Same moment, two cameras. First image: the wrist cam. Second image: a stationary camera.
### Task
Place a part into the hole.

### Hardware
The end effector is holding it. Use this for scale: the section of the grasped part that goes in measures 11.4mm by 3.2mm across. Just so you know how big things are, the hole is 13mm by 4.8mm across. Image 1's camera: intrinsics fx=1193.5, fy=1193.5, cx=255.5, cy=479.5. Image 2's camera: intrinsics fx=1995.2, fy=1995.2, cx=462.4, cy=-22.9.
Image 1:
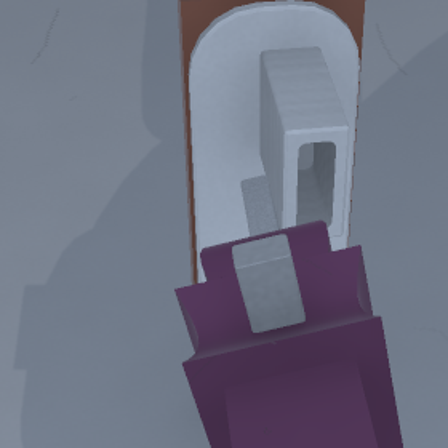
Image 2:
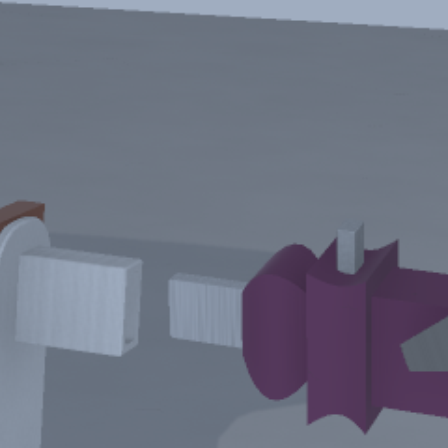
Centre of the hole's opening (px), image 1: (315, 187)
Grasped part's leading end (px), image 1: (262, 215)
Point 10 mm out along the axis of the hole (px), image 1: (330, 233)
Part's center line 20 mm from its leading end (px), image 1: (284, 323)
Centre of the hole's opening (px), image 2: (132, 307)
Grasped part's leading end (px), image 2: (172, 304)
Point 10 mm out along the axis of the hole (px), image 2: (183, 315)
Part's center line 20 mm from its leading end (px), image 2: (279, 320)
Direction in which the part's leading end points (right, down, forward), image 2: [-0.96, -0.09, 0.25]
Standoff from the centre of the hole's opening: 11 mm
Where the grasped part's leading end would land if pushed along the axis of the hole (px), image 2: (114, 296)
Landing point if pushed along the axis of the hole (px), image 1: (249, 164)
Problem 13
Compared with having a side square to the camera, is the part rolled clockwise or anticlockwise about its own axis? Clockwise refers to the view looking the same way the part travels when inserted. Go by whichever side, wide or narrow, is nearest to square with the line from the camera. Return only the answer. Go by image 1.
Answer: Anticlockwise
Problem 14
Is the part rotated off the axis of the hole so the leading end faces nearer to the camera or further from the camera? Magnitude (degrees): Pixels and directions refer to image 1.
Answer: 1° further
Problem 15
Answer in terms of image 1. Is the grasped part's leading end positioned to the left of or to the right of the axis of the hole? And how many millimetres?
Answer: 7 mm left
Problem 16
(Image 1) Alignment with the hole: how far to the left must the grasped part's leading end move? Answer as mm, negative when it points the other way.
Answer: -7
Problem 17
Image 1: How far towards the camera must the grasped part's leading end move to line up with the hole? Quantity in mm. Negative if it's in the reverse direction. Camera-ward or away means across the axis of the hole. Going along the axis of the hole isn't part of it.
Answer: -6
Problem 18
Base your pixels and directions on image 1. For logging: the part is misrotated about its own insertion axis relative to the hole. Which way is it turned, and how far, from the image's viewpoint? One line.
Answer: counterclockwise 12 degrees
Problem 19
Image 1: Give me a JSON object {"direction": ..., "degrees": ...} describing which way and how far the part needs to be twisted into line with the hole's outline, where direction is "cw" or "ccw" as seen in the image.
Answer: {"direction": "cw", "degrees": 12}
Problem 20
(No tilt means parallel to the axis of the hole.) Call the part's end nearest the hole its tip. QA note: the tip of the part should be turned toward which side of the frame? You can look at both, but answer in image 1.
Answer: Left
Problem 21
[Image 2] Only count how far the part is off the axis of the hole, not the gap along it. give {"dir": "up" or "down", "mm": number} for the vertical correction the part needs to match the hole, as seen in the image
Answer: {"dir": "down", "mm": 2}
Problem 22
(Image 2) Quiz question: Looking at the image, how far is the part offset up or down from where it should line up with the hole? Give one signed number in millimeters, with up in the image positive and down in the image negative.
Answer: +2 mm
